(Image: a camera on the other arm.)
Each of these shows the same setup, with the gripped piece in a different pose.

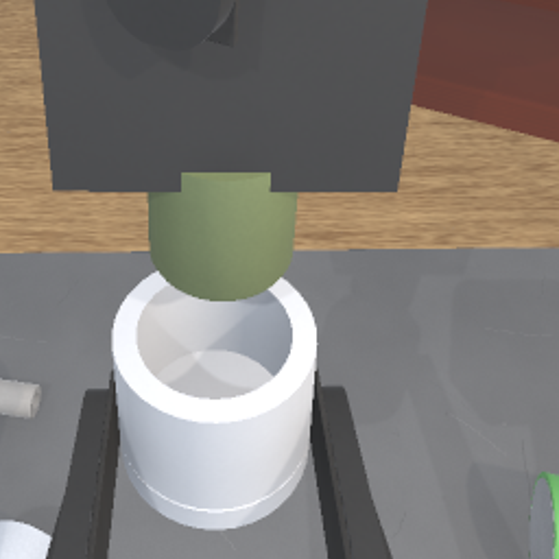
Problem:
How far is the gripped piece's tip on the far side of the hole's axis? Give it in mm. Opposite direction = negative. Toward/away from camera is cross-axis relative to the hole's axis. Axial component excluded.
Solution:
4.7
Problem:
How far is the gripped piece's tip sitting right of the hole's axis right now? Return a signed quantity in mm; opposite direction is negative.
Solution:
1.0
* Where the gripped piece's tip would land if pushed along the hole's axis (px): (220, 305)

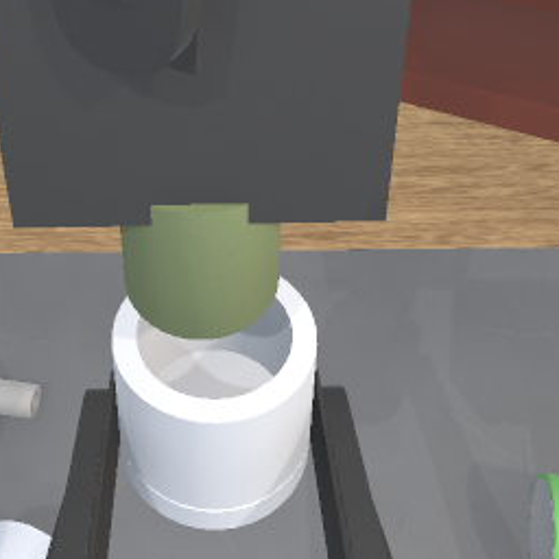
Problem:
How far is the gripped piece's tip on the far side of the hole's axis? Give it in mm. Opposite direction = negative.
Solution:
-2.8
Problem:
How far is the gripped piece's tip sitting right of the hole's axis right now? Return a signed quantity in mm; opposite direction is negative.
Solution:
-1.6
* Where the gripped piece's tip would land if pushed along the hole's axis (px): (203, 346)

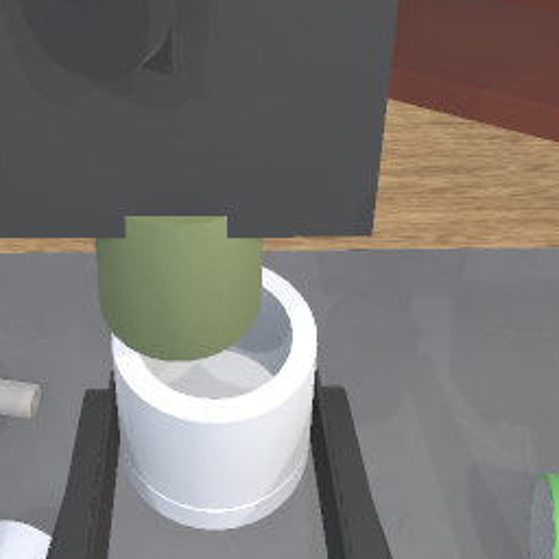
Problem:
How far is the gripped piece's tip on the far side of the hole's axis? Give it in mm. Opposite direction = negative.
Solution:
-7.4
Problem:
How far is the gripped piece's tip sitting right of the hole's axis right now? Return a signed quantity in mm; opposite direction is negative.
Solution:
-4.5
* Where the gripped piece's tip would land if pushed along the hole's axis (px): (183, 374)

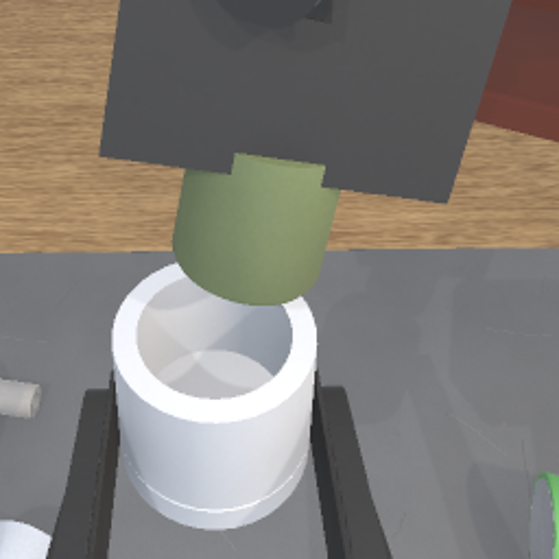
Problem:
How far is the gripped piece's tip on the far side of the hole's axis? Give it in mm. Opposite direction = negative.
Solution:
0.6
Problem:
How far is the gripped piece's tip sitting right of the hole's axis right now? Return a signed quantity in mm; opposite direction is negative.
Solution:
4.2
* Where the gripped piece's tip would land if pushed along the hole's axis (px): (243, 327)

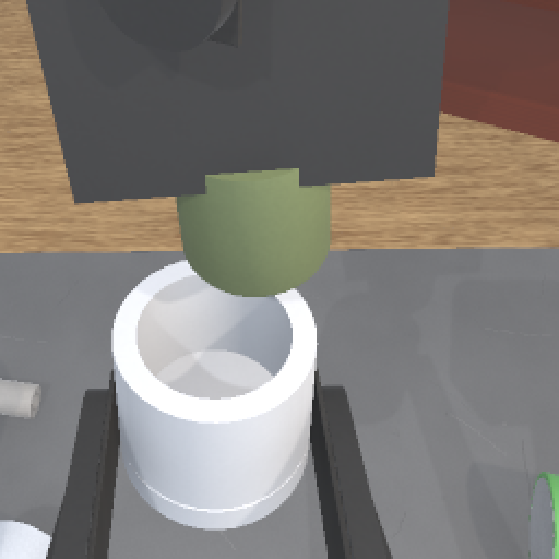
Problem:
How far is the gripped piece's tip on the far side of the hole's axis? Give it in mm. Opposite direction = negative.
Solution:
2.9
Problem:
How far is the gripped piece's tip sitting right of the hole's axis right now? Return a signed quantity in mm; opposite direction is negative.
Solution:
5.9
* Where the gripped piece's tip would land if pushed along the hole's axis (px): (254, 316)

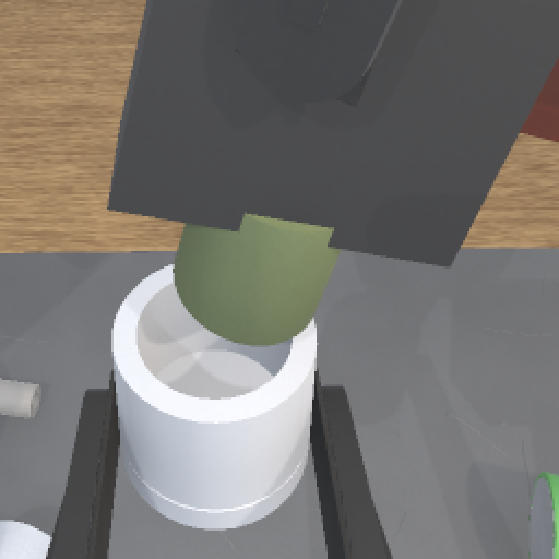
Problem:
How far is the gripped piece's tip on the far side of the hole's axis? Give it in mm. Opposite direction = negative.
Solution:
0.0
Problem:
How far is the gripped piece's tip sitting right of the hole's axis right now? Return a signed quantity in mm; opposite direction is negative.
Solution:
4.1
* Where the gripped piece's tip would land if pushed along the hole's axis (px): (242, 331)

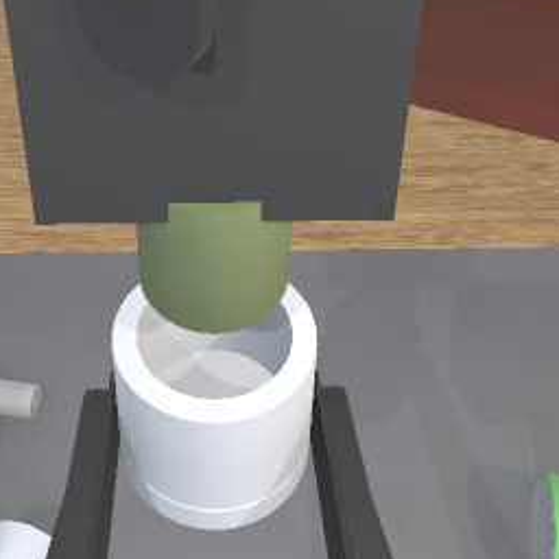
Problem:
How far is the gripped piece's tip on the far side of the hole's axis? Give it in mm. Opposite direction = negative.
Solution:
0.0
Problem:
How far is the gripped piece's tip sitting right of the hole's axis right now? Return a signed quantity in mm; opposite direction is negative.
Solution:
0.0
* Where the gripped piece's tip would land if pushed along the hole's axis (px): (214, 330)

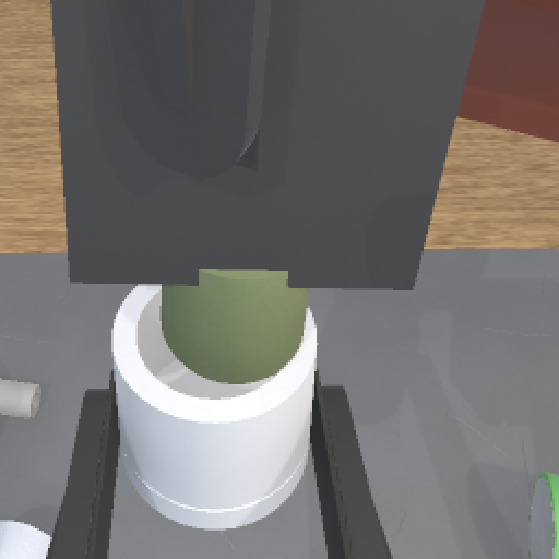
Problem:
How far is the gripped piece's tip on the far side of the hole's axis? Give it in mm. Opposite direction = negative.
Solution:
0.2
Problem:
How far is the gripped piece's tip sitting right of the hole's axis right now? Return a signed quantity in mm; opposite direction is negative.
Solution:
2.6
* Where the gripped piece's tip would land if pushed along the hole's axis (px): (231, 329)
